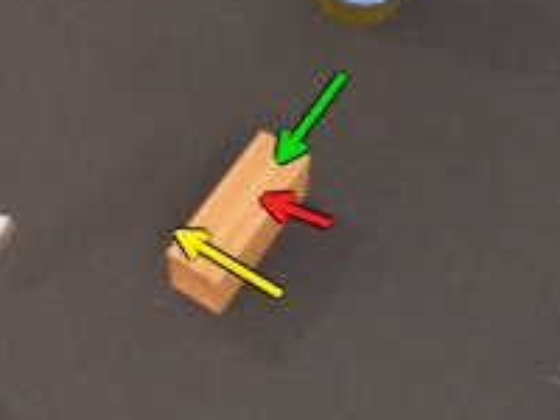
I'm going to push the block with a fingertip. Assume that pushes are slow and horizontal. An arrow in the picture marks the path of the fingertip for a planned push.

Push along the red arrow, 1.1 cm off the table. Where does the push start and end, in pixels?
From (327, 223) to (266, 199)

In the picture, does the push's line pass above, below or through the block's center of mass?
Above it

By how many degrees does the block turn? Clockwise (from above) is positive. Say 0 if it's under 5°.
-23
